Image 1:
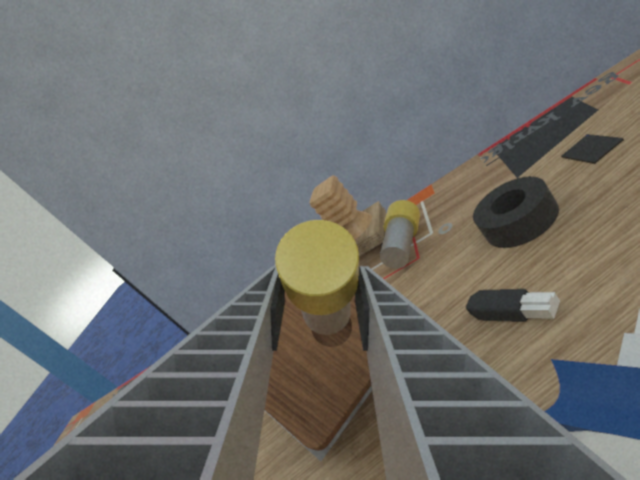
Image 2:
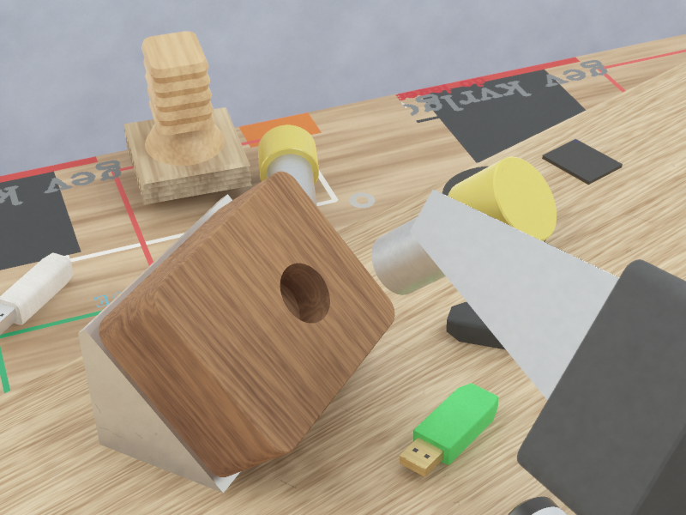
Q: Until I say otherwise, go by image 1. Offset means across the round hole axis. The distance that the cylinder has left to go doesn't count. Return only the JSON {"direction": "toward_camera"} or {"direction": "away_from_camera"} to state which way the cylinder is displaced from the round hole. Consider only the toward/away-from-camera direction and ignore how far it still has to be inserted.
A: {"direction": "toward_camera"}
